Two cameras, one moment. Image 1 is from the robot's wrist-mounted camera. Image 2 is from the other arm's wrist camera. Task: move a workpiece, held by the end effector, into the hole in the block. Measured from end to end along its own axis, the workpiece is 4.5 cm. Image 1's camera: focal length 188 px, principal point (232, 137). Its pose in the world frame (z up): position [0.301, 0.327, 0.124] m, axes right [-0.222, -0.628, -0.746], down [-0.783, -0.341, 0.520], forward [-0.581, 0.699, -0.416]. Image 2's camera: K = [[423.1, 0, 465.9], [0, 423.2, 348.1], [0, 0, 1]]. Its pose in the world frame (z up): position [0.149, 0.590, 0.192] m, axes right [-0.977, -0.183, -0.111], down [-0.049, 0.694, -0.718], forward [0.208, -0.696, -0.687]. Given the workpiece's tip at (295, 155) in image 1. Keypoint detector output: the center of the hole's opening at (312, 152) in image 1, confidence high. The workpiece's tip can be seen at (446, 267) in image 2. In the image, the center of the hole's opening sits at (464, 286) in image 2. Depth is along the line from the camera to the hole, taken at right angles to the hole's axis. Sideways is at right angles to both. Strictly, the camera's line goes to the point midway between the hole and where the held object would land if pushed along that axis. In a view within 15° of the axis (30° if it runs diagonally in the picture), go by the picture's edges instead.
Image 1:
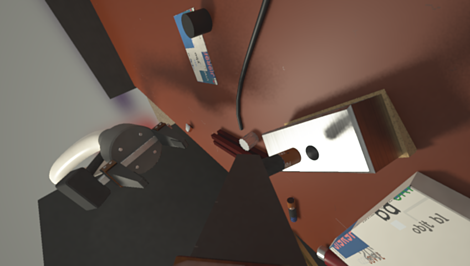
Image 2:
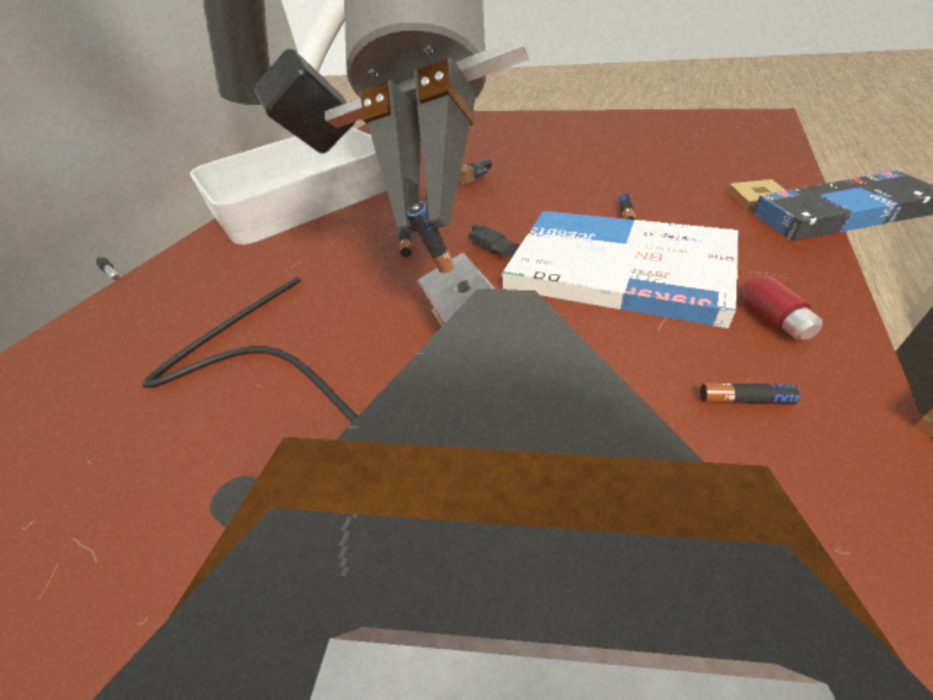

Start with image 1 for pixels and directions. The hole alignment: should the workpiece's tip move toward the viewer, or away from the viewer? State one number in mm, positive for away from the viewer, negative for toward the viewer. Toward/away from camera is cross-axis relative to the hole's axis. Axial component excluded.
4

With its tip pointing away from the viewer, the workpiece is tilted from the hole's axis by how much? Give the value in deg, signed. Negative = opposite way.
-3

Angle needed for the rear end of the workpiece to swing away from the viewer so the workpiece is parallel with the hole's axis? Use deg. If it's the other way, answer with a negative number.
-3
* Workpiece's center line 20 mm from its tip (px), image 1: (269, 166)
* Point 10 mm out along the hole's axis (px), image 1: (301, 157)
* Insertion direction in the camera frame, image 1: [0.86, -0.29, 0.43]
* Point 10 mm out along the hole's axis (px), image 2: (458, 274)
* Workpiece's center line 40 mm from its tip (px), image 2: (419, 214)
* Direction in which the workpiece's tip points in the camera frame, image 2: [0.33, 0.57, 0.76]
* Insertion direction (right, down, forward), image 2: [0.34, 0.60, 0.72]
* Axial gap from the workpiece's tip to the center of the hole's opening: 17 mm
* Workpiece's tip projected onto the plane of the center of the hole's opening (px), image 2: (456, 287)
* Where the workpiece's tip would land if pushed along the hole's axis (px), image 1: (314, 146)

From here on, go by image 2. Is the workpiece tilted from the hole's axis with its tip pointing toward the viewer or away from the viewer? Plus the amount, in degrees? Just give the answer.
Away, 3 degrees

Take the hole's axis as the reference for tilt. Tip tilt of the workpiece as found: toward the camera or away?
As found, the tip is tilted 3° away from the camera.
